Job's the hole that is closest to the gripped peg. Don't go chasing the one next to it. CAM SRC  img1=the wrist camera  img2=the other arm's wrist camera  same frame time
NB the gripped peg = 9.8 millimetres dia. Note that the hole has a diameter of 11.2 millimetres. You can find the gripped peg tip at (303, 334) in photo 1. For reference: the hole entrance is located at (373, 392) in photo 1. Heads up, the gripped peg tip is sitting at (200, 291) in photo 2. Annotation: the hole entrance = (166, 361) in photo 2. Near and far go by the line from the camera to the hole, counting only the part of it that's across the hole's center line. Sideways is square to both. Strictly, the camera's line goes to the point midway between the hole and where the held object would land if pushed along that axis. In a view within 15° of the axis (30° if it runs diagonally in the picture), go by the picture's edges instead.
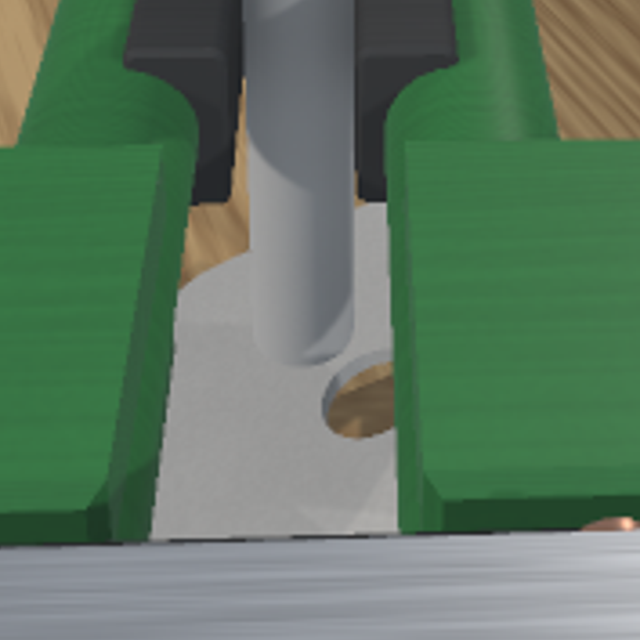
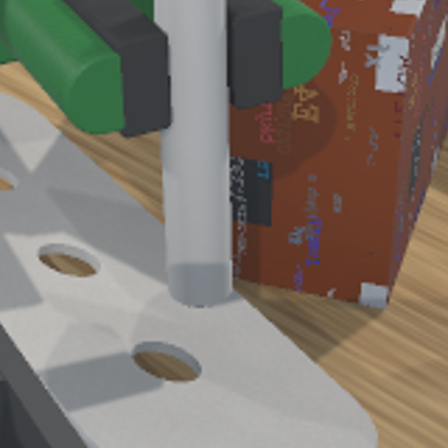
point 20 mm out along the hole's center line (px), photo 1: (306, 247)
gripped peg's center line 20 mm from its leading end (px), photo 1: (301, 171)
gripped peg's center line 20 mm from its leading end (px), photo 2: (196, 179)
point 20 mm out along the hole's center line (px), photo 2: (202, 248)
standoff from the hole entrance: 1.15 cm
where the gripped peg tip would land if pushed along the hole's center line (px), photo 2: (180, 354)
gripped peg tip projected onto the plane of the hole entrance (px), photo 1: (341, 415)
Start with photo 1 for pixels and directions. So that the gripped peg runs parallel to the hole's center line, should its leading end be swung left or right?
right
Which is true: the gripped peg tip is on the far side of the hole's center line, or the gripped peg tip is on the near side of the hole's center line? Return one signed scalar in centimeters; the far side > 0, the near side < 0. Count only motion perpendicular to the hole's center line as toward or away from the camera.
-0.07
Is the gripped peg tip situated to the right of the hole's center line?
no
